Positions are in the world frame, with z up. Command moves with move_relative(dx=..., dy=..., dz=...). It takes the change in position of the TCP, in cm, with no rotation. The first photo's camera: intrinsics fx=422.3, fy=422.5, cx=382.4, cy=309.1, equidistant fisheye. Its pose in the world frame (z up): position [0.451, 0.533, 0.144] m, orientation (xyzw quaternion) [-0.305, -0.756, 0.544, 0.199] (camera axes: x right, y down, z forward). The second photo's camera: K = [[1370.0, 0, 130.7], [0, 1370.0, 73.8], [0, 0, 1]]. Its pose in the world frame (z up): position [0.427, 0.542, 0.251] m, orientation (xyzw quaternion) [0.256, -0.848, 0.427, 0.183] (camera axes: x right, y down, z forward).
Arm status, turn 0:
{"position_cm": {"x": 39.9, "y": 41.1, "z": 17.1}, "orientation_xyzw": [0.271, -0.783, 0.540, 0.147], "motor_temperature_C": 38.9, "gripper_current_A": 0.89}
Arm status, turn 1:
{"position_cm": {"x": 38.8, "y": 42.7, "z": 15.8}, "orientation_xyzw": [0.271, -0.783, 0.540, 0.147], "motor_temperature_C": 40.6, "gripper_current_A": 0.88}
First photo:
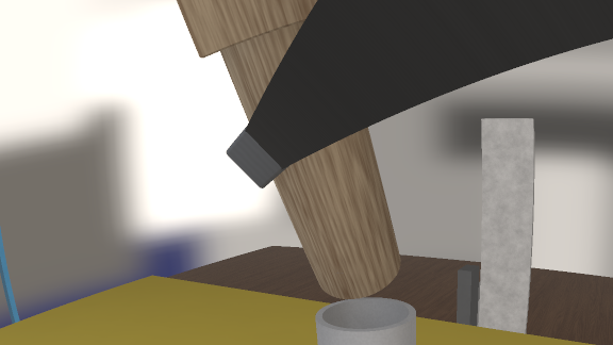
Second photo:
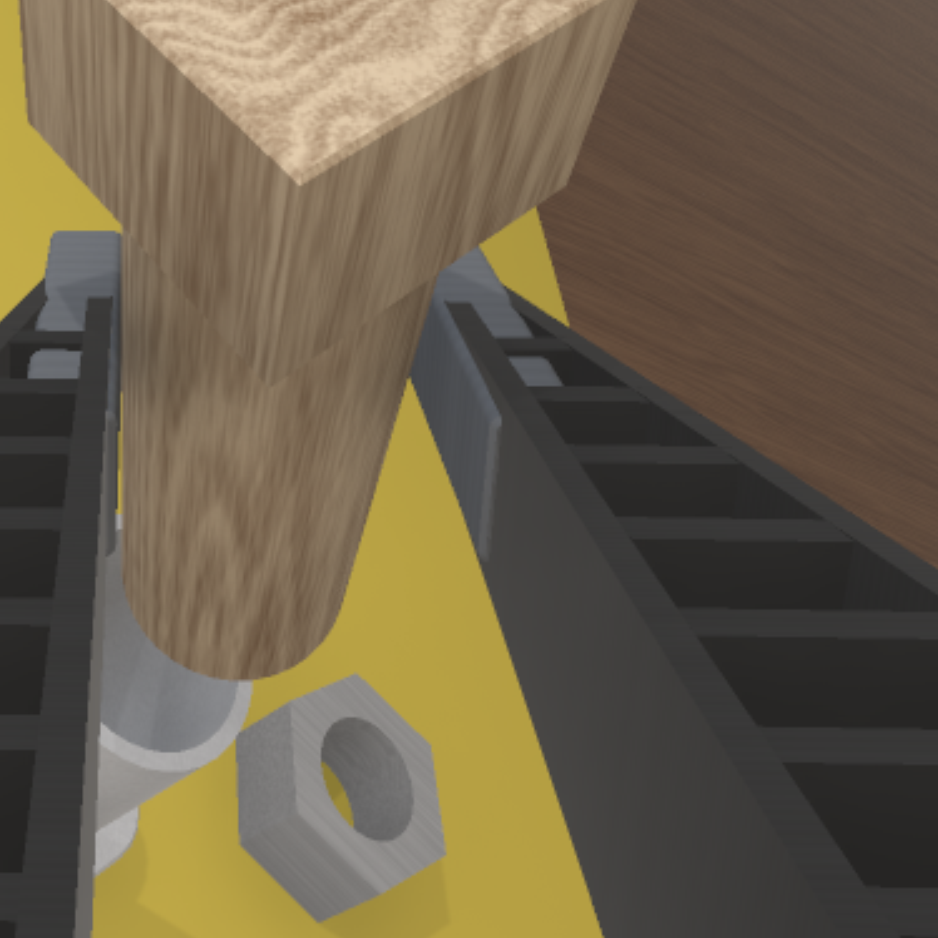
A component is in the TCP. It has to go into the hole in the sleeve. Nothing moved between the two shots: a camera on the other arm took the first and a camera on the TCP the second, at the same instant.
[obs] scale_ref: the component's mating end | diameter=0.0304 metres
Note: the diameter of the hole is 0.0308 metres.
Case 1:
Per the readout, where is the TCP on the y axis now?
42.7 cm

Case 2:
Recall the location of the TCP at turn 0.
{"x": 39.9, "y": 41.1, "z": 17.1}

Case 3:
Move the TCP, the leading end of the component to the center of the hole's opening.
move_relative(dx=0.2, dy=0.6, dz=-1.5)

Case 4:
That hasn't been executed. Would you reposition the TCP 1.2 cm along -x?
move_relative(dx=-1.2, dy=0.0, dz=0.0)
